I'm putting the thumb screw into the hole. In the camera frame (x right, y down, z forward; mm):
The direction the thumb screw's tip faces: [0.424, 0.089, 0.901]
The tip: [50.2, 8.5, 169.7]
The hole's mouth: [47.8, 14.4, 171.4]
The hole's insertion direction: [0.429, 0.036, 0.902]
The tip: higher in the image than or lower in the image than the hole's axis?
higher
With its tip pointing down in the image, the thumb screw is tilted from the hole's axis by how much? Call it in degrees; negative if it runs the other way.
+3
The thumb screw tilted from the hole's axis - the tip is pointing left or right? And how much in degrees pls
0°
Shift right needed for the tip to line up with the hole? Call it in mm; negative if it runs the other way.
-3
